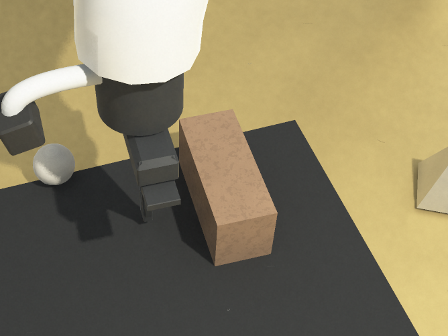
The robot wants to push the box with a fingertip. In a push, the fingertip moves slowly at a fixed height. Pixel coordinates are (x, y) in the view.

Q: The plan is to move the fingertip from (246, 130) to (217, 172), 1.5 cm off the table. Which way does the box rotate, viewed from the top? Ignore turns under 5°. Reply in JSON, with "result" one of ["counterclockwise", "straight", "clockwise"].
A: {"result": "counterclockwise"}
